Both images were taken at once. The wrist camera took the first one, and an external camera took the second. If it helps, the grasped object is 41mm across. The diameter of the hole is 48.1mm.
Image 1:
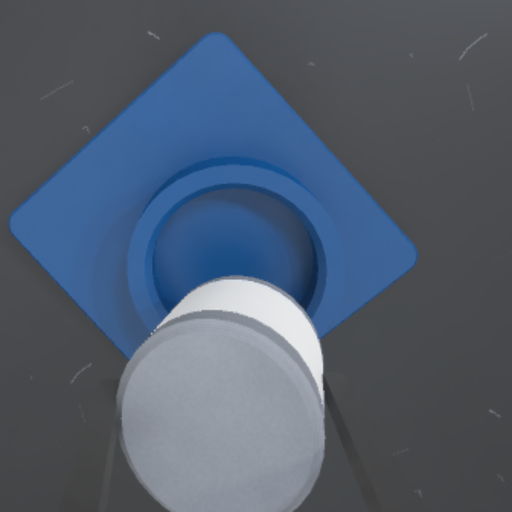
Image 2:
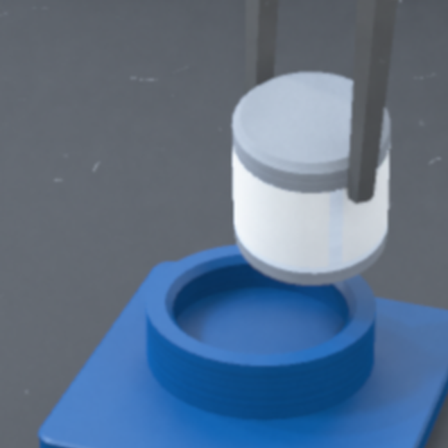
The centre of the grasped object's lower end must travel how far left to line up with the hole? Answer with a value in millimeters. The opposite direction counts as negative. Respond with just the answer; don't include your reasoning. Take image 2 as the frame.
13.4
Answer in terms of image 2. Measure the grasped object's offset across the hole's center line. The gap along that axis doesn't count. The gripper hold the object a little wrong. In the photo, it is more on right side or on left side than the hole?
Right side
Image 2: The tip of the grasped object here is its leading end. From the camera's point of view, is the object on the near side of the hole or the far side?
The far side.
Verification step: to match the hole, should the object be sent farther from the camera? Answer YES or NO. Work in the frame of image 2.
NO
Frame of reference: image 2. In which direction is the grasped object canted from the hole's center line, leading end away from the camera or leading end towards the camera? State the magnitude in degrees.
13 degrees away
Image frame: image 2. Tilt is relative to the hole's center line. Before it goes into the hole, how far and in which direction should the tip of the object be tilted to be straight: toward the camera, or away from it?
13° toward the camera
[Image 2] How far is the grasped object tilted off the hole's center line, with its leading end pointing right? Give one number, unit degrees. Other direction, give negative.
1
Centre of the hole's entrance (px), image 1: x=234, y=271
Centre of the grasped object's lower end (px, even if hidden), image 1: x=242, y=351
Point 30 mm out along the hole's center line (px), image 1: x=239, y=316
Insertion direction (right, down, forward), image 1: [0.09, -0.13, 0.99]
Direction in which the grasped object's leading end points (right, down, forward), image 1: [0.27, 0.01, 0.96]
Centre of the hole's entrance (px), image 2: x=260, y=301
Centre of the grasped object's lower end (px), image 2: x=310, y=237
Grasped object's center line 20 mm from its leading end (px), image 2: x=310, y=182
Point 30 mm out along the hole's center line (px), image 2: x=261, y=204
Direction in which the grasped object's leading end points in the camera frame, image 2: [0.05, 0.80, 0.59]
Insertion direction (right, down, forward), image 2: [0.02, 0.92, 0.40]
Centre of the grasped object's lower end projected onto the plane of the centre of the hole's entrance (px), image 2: x=309, y=283
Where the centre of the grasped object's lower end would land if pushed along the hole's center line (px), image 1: x=239, y=326
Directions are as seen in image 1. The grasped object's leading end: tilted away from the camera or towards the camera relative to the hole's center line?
Away
